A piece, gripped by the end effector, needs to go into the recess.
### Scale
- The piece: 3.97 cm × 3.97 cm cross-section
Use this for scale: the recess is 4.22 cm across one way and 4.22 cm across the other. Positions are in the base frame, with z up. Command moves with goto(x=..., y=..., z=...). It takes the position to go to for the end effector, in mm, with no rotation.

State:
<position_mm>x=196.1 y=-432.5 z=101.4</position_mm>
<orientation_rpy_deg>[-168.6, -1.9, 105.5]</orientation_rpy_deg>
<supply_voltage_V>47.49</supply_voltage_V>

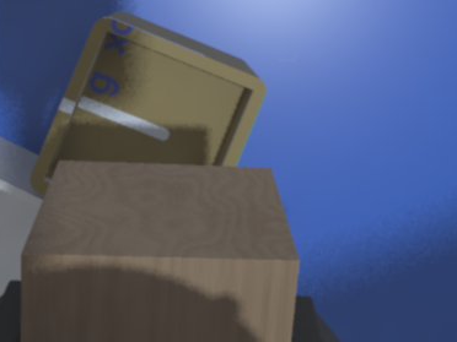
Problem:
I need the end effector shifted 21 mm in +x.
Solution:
goto(x=217.1, y=-432.5, z=101.4)
